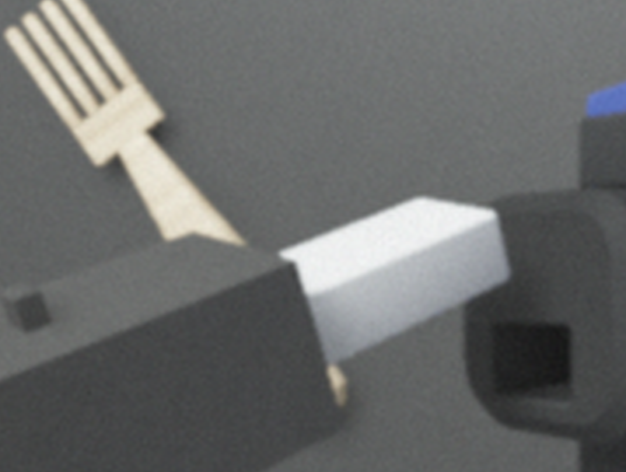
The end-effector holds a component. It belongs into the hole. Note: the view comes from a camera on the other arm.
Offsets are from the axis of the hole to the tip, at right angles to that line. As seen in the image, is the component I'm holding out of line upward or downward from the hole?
upward
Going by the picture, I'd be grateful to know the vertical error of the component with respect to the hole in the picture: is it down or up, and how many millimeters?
Up, 12.2 mm
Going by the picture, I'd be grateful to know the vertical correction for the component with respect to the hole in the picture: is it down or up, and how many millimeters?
Down, 12.2 mm
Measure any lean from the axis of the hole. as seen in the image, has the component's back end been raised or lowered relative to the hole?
it's been lowered.
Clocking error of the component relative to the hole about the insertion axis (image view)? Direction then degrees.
CW 9 deg
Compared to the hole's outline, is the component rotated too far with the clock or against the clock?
with
